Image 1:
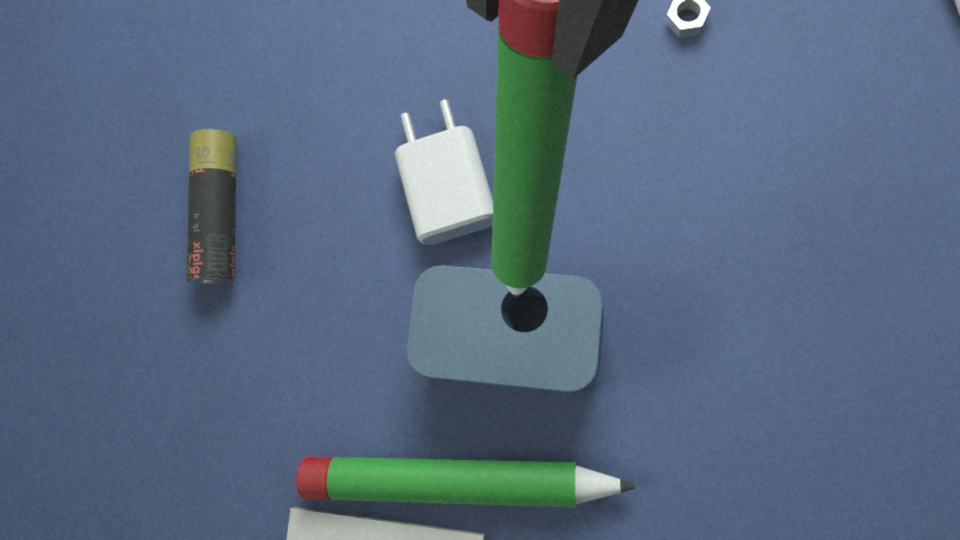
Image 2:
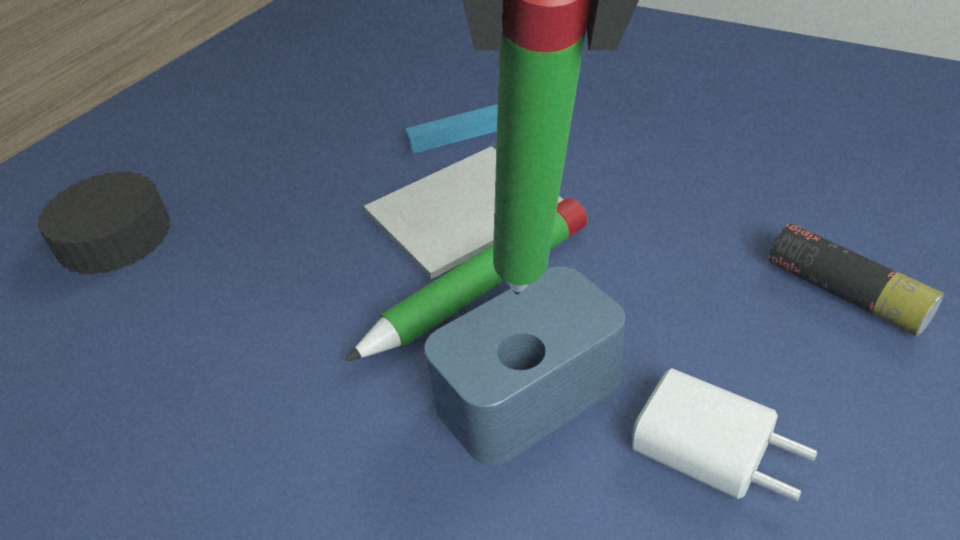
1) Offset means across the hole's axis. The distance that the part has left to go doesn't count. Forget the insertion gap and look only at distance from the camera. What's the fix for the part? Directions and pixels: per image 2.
Move it away from the camera.
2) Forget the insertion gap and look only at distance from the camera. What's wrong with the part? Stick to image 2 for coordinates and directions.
Too close to the camera.
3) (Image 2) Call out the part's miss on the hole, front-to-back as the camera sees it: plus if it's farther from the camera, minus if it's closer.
-1.2 mm
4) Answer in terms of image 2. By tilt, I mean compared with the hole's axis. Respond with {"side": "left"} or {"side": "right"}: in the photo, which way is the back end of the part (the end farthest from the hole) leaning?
{"side": "right"}
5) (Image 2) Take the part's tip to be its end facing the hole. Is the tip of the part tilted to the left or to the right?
The tip is tilted to the left.
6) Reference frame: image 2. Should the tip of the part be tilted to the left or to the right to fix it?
The tip should be tilted to the right.
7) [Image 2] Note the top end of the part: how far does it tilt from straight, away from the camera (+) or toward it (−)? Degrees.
-20°
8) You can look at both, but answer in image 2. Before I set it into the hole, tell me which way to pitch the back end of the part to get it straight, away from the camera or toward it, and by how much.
Away from the camera by 20°
